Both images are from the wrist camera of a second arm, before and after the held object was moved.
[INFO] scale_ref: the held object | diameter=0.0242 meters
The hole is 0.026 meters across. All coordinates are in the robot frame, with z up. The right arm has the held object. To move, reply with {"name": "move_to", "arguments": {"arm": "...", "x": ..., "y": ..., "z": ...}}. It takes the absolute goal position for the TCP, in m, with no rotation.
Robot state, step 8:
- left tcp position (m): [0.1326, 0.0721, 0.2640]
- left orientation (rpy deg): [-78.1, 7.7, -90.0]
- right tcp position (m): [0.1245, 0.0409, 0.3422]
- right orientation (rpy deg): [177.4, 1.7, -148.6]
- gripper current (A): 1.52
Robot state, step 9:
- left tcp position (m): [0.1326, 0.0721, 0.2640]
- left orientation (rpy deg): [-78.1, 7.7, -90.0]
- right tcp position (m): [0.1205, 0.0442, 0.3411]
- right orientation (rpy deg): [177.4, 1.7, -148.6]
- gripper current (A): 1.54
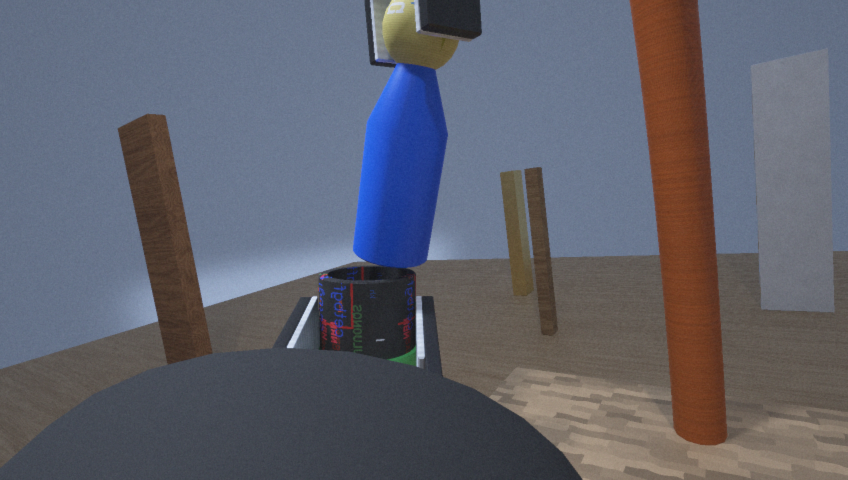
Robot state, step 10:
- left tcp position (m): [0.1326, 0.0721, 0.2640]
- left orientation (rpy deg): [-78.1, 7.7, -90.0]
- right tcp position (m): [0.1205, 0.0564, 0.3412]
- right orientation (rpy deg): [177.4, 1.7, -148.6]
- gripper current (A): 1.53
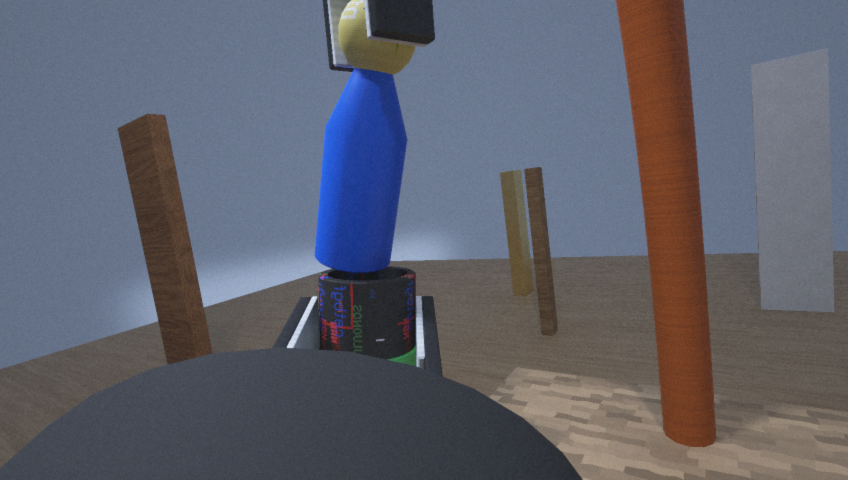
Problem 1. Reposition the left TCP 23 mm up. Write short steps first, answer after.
Now at [0.1326, 0.0721, 0.2640]
Move by [0.0000, 0.0000, 0.0230]
x: 0.1326 + 0.0000 = 0.1326
y: 0.0721 + 0.0000 = 0.0721
z: 0.2640 + 0.0230 = 0.2870
Answer: {"name": "move_to", "arguments": {"arm": "left", "x": 0.1326, "y": 0.0721, "z": 0.2870}}
